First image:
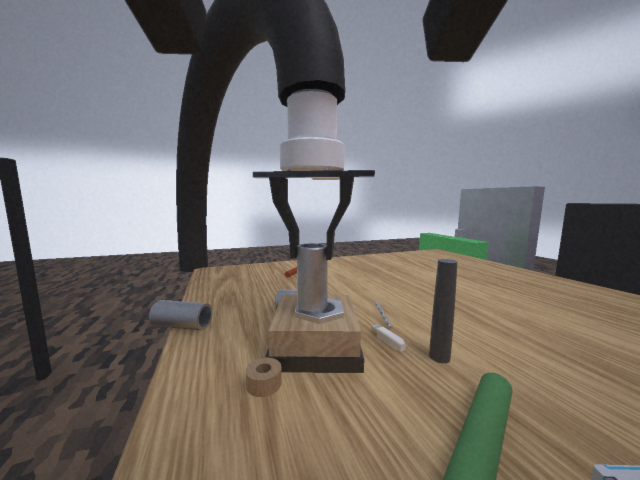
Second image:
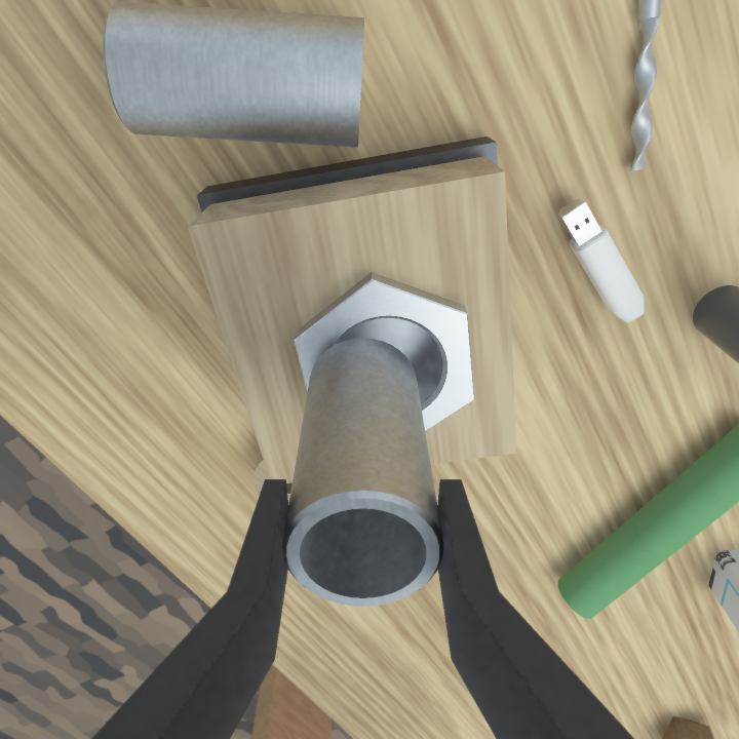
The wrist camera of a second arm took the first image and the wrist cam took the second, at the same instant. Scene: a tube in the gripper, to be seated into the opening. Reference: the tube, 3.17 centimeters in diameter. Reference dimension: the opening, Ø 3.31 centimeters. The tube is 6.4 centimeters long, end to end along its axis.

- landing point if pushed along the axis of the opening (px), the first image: (312, 307)
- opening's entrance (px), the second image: (387, 371)
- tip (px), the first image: (312, 305)
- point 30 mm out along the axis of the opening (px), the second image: (391, 431)
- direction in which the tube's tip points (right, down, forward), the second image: [0.00, -0.49, 0.87]
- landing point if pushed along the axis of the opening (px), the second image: (363, 382)
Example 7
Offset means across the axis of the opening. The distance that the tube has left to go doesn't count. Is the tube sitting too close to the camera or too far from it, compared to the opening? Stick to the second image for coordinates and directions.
Too far
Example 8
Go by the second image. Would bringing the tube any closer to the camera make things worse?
No
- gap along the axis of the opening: 2.1 mm
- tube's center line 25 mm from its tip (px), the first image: (312, 282)
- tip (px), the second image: (363, 386)
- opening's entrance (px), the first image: (319, 306)
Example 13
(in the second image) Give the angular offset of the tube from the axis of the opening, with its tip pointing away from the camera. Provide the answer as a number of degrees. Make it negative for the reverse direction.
0.0
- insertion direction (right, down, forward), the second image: [0.00, -0.49, 0.87]
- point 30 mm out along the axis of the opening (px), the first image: (319, 278)
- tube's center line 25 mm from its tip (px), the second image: (363, 436)
